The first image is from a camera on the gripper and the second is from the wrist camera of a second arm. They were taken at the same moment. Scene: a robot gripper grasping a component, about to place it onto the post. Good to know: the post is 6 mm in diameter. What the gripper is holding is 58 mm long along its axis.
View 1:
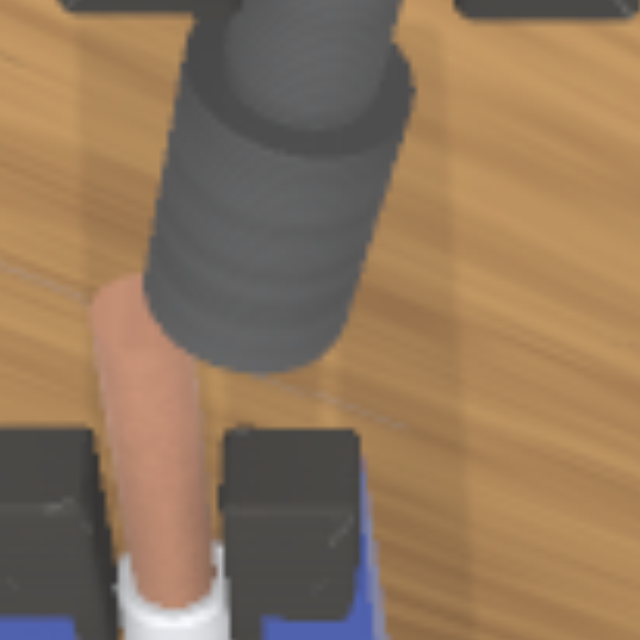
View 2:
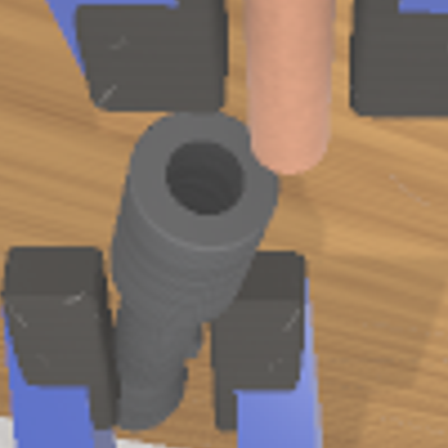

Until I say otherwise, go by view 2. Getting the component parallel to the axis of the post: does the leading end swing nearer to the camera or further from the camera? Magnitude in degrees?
Further, 2 degrees
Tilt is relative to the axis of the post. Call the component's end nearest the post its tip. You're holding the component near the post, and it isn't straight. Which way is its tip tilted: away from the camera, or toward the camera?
toward
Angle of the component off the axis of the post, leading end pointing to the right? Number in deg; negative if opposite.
+12
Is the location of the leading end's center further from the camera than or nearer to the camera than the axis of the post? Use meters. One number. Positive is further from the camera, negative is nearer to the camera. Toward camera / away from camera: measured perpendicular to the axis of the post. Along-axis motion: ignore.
-0.0011
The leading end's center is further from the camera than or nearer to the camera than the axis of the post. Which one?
Nearer
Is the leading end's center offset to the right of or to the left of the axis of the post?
Left
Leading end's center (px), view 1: (245, 296)
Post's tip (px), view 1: (139, 312)
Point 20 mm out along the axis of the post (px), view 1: (105, 55)
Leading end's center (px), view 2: (205, 177)
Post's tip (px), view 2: (289, 138)
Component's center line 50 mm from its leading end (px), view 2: (137, 379)
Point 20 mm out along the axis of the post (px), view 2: (289, 249)
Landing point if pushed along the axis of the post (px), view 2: (202, 155)
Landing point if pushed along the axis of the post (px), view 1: (248, 335)
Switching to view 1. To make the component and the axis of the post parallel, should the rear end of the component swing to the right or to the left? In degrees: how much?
Left, 12 degrees
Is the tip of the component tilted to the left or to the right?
The tip is tilted to the left.
